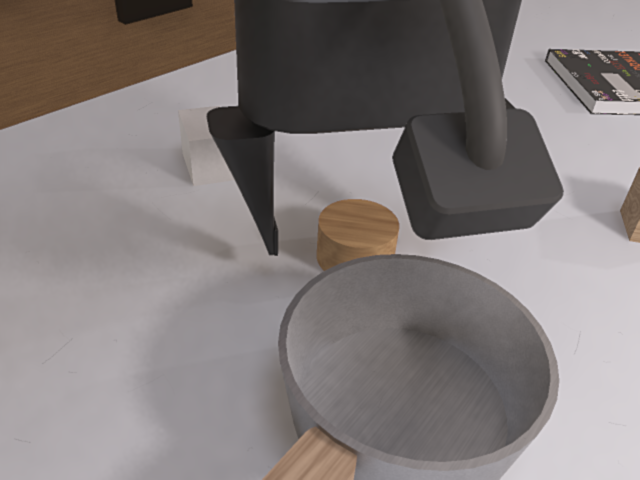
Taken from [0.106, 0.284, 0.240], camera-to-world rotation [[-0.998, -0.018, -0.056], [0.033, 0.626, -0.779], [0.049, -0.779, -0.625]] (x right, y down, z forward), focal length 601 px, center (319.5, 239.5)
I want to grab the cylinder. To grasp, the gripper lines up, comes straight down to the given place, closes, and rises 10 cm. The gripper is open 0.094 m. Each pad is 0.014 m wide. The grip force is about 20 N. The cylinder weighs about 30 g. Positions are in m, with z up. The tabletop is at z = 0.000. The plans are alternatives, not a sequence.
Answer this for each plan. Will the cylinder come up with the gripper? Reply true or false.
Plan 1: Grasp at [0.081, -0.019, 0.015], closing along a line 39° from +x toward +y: false
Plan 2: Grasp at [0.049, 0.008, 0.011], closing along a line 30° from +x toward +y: true
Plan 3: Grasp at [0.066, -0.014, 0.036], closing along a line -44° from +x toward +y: false
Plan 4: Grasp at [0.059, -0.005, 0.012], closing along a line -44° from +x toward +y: true
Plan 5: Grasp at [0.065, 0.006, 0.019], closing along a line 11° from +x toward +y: true
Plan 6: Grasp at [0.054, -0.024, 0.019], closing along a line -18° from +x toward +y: false
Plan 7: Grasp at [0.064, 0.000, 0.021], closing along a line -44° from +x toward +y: true
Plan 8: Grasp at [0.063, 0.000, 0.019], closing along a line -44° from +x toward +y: true
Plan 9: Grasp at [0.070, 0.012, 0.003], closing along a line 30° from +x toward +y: true
